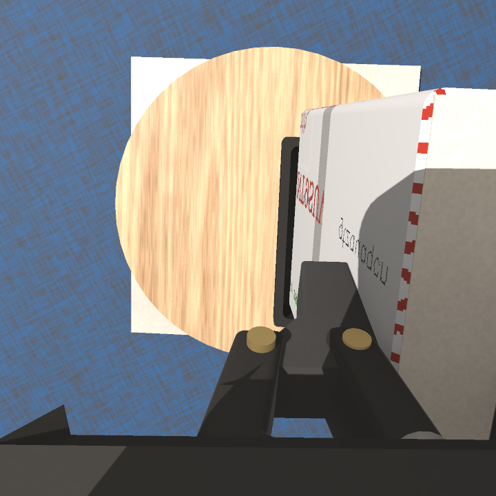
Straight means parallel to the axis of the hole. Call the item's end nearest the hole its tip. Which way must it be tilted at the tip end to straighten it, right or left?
right
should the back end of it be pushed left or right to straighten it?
left
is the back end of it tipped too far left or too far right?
right
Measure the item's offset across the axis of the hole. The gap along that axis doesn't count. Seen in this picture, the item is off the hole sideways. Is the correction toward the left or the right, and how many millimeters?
Toward the left, 0.9 mm
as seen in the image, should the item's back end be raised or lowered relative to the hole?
it should be raised.
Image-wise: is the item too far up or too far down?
Too far up
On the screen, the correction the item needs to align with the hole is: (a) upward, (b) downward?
(b) downward
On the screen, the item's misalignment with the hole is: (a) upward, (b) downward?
(a) upward
